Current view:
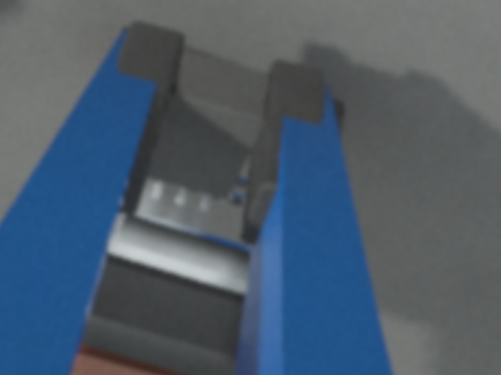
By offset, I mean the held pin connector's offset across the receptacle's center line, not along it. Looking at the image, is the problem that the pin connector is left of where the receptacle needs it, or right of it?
It's left of it.
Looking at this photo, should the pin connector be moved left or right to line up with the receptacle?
It should be moved right.
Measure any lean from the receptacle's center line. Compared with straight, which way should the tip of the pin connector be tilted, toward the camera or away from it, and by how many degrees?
Toward the camera, 6°
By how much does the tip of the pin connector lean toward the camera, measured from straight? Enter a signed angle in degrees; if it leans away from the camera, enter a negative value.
-6°
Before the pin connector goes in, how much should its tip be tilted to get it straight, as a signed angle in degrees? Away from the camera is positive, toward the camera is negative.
-6°
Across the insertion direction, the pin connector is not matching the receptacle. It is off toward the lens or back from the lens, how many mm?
Toward the lens, 5.3 mm.
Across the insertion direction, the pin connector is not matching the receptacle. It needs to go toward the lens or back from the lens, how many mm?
Back from the lens, 5.3 mm.
